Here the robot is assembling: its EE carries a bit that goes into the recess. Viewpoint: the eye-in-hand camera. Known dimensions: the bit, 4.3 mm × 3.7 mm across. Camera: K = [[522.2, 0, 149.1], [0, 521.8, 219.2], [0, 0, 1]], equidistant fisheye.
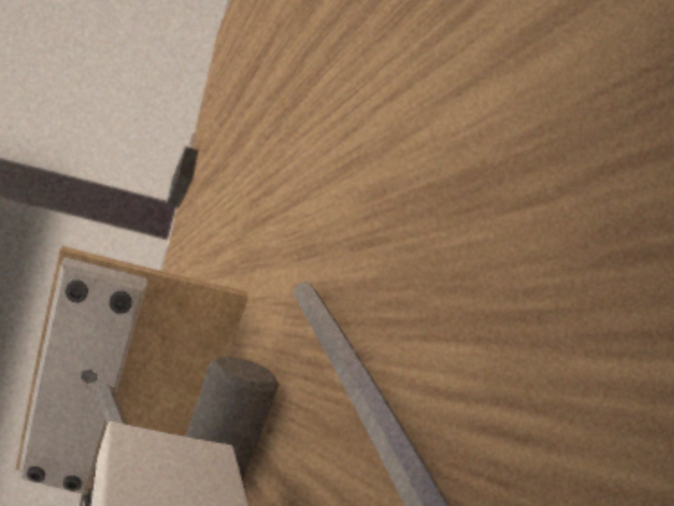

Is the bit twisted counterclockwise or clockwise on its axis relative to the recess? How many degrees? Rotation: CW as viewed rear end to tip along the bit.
Hard to tell from this view: probably between 27.0° clockwise and 4.0° counterclockwise. I'd look again from closer, or from another side.

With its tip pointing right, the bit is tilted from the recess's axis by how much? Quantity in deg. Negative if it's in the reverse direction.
-14.0

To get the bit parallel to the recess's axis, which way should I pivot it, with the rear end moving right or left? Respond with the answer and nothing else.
left

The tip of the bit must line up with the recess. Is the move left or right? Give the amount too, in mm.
4.4 mm left

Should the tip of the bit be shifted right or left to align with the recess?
left

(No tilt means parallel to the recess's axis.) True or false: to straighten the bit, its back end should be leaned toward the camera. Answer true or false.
false

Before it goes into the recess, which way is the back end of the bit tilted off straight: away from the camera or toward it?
The back end is tilted 4.0° toward the camera.

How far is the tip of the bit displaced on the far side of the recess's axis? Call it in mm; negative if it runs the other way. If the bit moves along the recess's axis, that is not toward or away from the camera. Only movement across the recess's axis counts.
-5.0

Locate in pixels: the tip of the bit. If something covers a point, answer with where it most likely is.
(104, 390)

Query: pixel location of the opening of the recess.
(89, 377)

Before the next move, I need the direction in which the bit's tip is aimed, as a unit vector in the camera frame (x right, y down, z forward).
[-0.25, -0.20, 0.95]

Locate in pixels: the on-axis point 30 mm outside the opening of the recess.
(76, 444)

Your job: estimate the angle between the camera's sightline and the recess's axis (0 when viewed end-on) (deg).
31.1

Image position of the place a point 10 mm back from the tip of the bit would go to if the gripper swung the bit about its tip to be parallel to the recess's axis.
(101, 412)

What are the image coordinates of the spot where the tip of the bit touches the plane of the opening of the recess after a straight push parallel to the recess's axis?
(108, 364)
